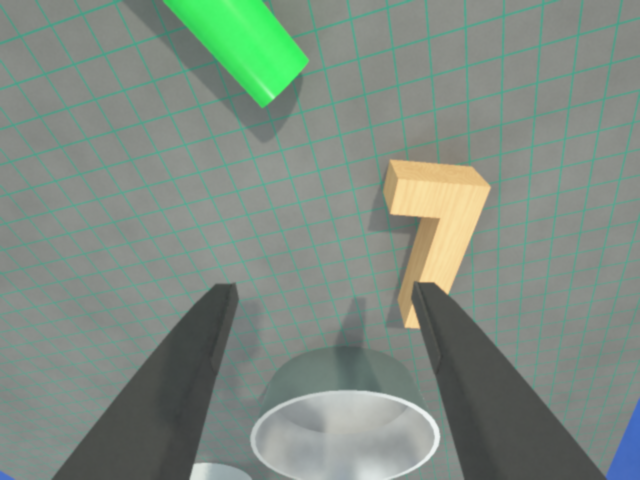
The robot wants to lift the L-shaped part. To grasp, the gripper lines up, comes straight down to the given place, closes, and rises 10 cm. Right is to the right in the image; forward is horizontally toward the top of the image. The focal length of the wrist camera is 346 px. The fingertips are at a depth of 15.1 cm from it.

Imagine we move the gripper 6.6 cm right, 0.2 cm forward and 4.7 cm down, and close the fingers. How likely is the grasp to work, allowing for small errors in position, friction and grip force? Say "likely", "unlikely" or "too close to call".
likely

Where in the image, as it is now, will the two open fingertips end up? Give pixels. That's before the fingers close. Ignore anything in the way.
[376, 229] and [516, 228]

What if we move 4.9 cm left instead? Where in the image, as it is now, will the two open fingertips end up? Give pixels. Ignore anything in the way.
[126, 290] and [299, 289]

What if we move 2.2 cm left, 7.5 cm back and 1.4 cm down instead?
[221, 369] and [350, 368]
